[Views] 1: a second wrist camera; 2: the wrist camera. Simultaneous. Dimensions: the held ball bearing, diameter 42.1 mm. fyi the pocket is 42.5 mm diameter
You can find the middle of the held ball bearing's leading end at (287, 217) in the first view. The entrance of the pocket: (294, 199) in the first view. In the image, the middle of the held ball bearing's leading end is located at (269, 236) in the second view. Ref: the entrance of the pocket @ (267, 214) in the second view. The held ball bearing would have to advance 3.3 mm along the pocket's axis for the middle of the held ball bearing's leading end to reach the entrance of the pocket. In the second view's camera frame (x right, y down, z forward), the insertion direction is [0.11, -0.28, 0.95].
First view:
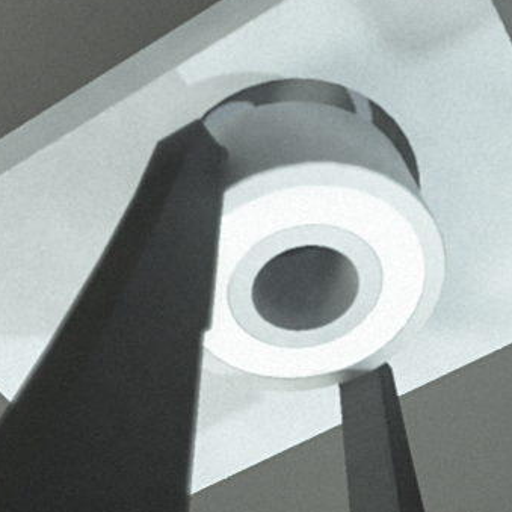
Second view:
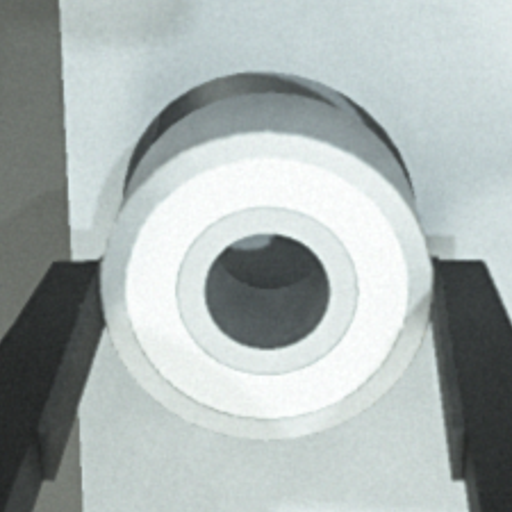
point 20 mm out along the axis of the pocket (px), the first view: (302, 262)
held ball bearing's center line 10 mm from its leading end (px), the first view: (296, 253)
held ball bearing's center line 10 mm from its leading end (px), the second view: (268, 264)
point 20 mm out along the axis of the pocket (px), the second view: (245, 274)
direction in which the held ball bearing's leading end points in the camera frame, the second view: [-0.02, -0.25, 0.97]
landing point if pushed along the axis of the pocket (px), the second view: (272, 227)
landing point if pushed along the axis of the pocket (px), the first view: (286, 208)
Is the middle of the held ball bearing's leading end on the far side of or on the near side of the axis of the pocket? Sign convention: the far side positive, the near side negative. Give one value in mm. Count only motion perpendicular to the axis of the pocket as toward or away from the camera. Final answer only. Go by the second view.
+1.7
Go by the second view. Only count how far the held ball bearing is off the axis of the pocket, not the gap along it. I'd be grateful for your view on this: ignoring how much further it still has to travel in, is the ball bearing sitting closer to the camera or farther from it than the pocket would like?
farther
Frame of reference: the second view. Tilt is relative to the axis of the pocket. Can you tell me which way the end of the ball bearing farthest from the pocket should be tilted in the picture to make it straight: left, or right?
Left
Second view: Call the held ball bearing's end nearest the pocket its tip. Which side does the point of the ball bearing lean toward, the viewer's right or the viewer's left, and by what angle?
The viewer's left, 6°
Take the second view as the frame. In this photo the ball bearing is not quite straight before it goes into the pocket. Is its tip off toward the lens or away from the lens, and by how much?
Away from the lens, 4°
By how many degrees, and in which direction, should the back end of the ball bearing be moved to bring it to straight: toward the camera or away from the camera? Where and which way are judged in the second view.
4°, away from the camera
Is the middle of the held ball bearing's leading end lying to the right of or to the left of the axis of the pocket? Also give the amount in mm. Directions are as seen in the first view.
1.6 mm left
